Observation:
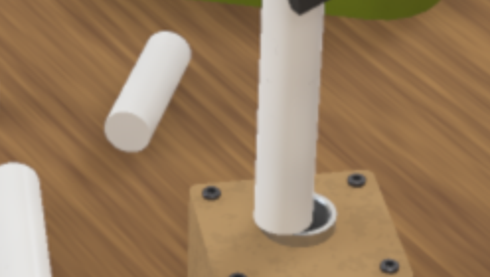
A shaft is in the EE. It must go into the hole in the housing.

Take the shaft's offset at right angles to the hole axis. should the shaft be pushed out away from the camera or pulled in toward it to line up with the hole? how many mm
pushed out away from the camera, 3 mm
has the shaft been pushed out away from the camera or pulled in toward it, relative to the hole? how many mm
pulled in toward the camera, 3 mm
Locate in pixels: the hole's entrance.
x=298, y=212
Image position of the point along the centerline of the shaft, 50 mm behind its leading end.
x=290, y=57
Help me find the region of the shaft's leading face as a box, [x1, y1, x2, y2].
[254, 200, 312, 234]
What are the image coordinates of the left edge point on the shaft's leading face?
x=254, y=215
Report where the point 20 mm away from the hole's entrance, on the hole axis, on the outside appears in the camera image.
x=301, y=150
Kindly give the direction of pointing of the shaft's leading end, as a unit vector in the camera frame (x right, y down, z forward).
[0.01, 0.81, 0.59]
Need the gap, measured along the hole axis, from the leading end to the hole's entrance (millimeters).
0 mm
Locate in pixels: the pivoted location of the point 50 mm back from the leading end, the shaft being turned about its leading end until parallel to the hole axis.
x=290, y=57
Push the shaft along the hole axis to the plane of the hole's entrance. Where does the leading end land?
x=283, y=217
